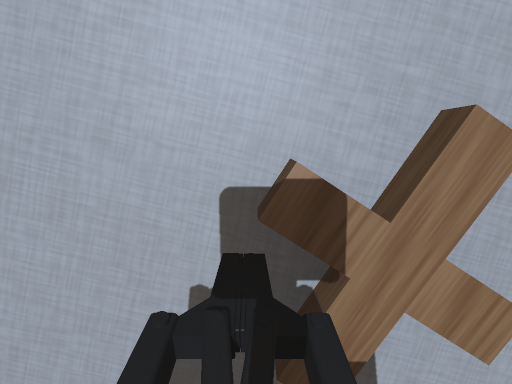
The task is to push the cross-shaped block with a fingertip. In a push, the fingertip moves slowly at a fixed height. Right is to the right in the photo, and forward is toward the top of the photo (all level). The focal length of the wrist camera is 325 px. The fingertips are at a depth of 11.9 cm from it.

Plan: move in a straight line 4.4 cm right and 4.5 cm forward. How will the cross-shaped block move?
It slides, and turns clockwise by about 45° (seen from above).

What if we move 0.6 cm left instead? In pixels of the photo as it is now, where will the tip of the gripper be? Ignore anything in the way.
(226, 263)

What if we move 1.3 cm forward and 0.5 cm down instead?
(243, 226)

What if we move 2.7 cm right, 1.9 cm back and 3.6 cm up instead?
(339, 380)
